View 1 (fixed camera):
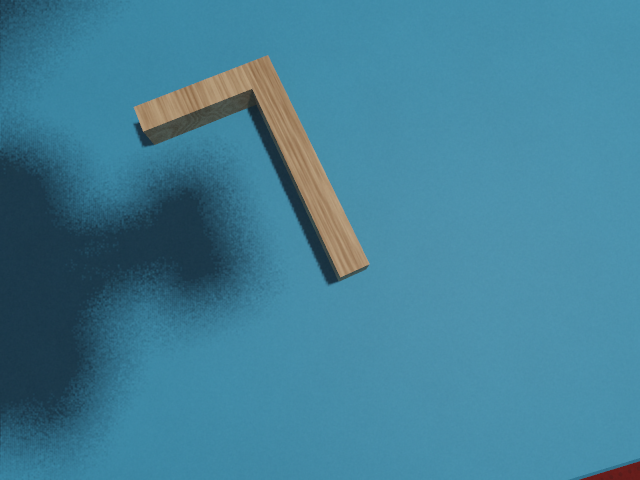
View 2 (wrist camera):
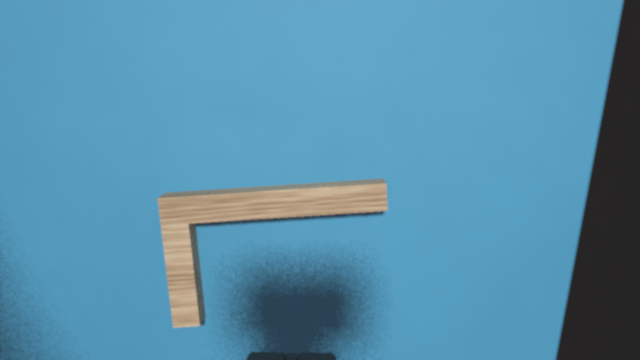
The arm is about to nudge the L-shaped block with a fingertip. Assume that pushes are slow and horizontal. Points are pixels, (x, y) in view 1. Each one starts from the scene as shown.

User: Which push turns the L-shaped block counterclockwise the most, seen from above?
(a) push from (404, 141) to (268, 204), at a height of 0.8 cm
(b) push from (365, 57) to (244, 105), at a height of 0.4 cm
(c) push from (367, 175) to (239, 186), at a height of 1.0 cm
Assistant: (b)

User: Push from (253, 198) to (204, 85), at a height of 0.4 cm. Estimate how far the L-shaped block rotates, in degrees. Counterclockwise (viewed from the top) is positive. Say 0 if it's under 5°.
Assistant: -8

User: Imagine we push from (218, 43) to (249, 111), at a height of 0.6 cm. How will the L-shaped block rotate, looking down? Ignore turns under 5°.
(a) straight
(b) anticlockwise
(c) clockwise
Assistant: a

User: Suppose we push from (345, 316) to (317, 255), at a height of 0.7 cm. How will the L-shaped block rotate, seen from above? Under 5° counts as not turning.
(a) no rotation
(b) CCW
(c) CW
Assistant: a

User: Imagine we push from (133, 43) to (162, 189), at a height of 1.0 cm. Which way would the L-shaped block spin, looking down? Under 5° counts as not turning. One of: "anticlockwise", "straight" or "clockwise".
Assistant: anticlockwise

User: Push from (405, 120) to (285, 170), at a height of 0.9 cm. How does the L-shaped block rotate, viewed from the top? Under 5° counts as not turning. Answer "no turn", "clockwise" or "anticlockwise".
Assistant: clockwise

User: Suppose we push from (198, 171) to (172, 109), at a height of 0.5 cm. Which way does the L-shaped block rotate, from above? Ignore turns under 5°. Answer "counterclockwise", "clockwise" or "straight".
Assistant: clockwise
